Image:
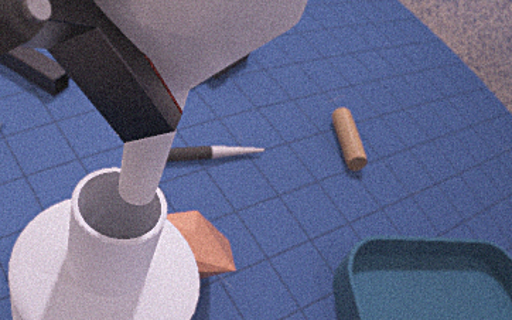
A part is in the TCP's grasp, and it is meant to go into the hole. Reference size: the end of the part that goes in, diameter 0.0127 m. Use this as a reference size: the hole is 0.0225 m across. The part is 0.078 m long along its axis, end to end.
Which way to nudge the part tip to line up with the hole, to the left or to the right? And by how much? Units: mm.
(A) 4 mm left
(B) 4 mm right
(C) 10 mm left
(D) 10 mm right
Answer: A
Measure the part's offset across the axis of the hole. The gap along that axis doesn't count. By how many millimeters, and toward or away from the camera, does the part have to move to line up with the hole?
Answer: 6 mm toward the camera.
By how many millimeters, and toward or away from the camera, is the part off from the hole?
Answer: 6 mm away from the camera.
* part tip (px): (136, 190)
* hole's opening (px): (119, 203)
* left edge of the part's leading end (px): (118, 186)
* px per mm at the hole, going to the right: 3.8
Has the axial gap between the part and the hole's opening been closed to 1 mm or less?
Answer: yes
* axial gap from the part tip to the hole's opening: 0 mm
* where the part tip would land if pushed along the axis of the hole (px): (136, 190)
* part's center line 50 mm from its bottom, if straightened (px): (170, 41)
